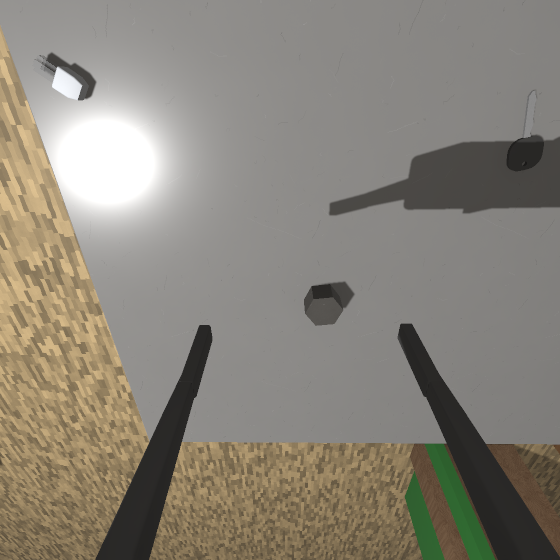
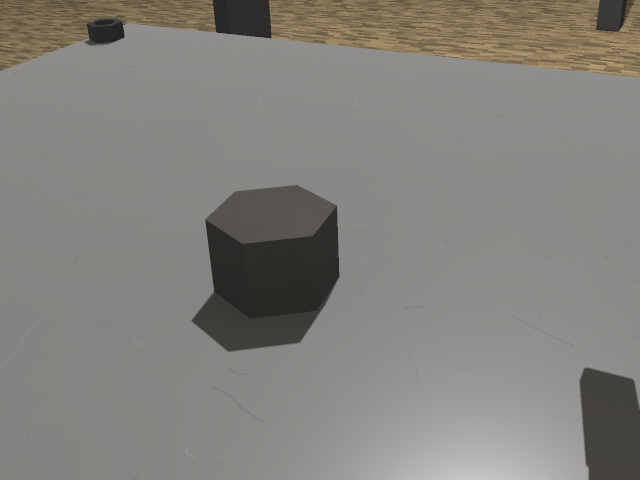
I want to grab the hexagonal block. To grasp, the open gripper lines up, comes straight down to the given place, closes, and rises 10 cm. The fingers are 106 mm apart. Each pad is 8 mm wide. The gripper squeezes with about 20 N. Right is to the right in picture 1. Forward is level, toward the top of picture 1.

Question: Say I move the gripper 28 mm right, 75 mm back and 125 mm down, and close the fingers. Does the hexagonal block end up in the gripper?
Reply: Yes.

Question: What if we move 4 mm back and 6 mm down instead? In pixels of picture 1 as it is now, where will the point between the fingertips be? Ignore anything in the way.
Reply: (303, 331)

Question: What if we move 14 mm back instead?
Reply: (303, 349)

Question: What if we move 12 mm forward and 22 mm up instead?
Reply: (308, 342)

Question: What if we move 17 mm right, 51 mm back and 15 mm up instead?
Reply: (330, 412)

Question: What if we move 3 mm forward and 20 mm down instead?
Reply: (303, 307)

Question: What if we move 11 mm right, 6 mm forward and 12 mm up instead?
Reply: (327, 338)

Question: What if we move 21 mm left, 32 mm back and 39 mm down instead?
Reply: (270, 330)

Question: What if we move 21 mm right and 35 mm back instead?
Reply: (336, 375)
